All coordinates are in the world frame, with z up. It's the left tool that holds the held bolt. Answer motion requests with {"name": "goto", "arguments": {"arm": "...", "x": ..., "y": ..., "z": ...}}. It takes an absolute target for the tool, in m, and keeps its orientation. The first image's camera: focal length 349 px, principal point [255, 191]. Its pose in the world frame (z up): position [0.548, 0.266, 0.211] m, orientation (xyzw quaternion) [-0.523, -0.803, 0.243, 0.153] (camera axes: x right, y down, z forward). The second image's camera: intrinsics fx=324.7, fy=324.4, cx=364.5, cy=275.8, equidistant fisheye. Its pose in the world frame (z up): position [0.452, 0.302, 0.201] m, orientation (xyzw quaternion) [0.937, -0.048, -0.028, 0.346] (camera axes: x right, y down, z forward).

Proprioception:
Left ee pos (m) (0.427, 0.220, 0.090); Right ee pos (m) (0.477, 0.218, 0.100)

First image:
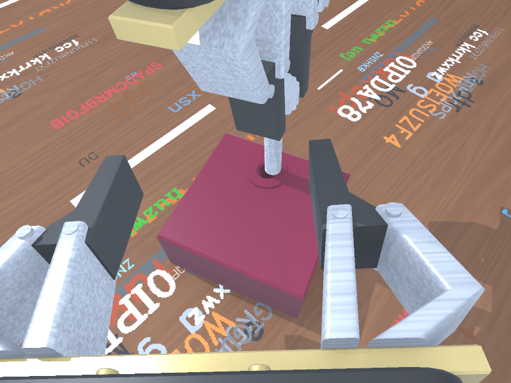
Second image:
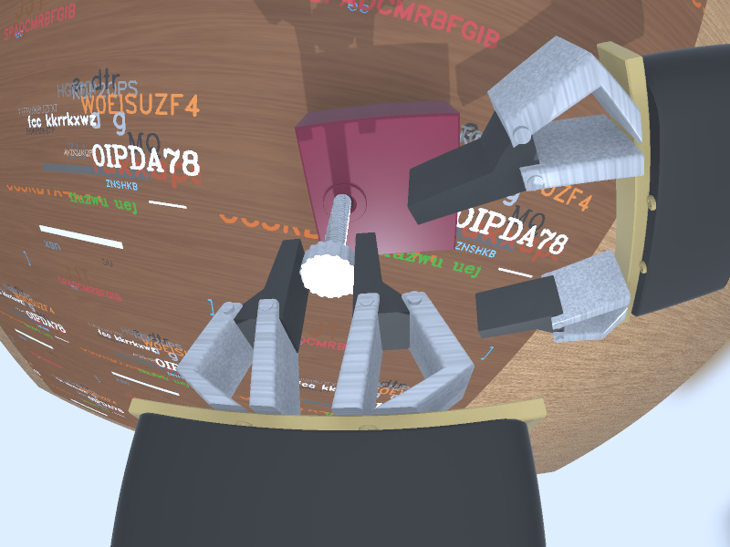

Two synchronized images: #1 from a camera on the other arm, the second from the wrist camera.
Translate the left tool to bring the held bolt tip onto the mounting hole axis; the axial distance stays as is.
{"name": "goto", "arguments": {"arm": "left", "x": 0.427, "y": 0.217, "z": 0.090}}
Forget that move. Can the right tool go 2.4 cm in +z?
{"name": "goto", "arguments": {"arm": "right", "x": 0.477, "y": 0.218, "z": 0.124}}
